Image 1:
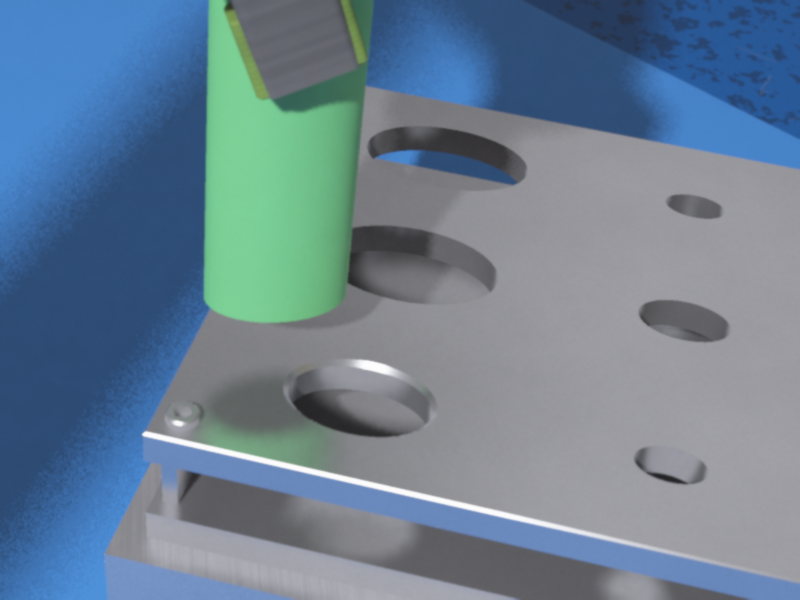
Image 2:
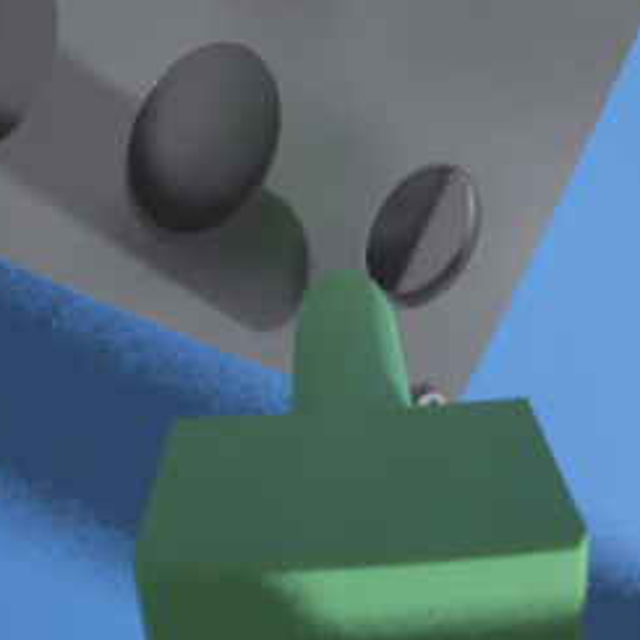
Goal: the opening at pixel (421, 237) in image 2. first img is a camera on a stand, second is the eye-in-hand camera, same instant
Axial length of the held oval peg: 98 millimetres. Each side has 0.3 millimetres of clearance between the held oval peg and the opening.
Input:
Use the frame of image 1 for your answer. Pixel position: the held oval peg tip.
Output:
(275, 293)
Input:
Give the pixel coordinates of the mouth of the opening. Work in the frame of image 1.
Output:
(360, 396)
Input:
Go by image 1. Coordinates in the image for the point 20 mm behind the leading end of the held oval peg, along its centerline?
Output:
(280, 202)
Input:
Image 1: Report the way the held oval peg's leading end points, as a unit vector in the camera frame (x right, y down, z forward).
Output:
[-0.10, 0.80, 0.59]
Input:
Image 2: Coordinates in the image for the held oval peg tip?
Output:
(346, 342)
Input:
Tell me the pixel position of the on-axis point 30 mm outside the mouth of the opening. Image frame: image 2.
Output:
(446, 291)
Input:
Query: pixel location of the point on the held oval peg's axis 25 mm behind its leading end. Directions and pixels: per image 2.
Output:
(349, 401)
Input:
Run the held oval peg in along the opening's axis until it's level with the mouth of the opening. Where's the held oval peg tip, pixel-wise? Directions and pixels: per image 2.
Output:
(341, 313)
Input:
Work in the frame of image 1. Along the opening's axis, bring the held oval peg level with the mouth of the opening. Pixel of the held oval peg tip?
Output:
(273, 350)
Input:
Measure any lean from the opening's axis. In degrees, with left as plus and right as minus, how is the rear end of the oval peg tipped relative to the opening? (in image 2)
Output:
+2°
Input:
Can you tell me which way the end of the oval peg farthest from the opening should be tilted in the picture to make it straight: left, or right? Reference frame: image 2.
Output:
Right
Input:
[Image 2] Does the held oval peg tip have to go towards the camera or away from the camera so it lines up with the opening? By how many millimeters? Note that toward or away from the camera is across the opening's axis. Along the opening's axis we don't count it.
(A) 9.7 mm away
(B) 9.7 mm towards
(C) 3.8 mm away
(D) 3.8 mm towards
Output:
B
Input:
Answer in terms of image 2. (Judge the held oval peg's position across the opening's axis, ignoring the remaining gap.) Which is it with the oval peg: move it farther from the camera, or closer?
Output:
Move it closer to the camera, 9.7 mm.
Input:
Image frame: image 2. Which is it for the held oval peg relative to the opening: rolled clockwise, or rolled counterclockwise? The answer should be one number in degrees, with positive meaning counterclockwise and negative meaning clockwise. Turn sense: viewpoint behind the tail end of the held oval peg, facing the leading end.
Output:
27
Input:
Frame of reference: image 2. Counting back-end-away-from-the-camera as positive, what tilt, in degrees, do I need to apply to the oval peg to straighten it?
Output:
2 degrees
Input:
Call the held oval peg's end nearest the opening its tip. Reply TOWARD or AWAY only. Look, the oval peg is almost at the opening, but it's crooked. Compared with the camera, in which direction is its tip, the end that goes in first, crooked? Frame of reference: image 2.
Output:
AWAY
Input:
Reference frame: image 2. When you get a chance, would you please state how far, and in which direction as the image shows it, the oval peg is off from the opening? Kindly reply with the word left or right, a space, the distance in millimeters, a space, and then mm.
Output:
left 18.0 mm
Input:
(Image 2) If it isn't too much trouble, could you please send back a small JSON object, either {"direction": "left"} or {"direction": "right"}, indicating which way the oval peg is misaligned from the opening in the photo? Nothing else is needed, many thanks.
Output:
{"direction": "left"}
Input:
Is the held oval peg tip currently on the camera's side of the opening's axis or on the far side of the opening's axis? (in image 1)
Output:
far side
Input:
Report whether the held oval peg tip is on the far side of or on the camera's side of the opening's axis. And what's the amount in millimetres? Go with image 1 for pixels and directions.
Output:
11.4 mm to the far side
